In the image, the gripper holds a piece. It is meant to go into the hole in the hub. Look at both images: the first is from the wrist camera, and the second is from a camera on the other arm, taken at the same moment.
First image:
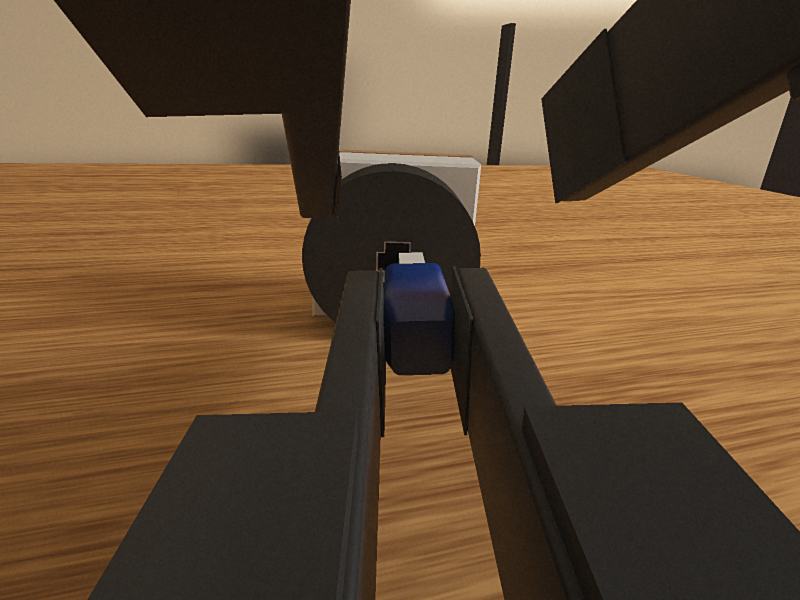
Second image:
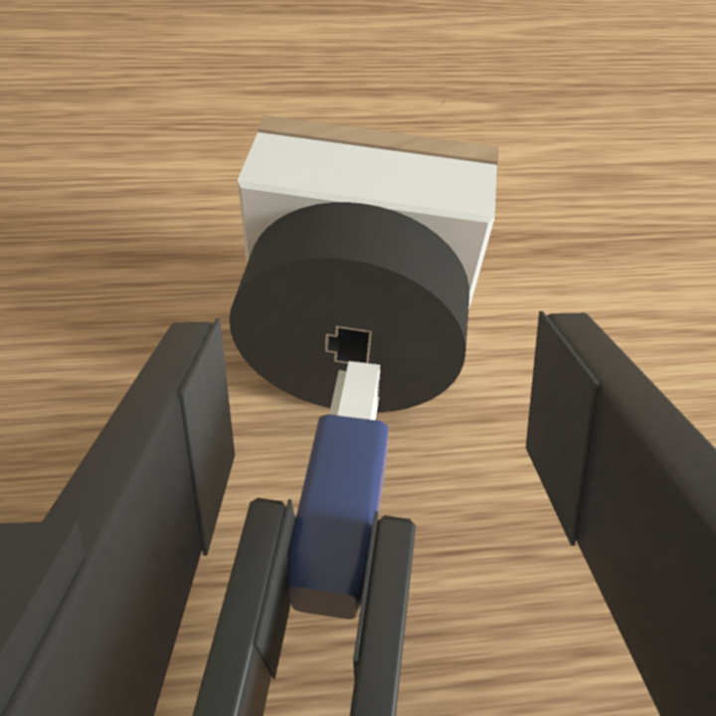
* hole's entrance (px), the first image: (396, 262)
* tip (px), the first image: (410, 272)
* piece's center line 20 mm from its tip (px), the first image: (414, 295)
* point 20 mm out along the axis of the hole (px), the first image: (397, 286)
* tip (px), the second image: (364, 379)
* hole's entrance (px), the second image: (352, 346)
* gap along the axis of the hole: 9 mm
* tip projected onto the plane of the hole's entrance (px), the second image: (369, 349)
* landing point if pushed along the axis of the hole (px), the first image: (409, 262)
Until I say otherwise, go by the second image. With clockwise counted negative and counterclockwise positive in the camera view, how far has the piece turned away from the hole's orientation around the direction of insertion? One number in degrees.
+3°
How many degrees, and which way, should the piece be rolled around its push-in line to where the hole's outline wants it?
3° clockwise.
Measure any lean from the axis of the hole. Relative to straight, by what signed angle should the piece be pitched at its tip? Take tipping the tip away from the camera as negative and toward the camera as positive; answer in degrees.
+3°
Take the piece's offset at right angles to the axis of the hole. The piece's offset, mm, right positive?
4 mm
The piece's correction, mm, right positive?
-4 mm
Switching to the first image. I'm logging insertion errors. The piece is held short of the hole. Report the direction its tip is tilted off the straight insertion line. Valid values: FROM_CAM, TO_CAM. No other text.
FROM_CAM
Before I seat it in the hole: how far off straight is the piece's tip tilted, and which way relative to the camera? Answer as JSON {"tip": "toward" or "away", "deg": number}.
{"tip": "away", "deg": 3}
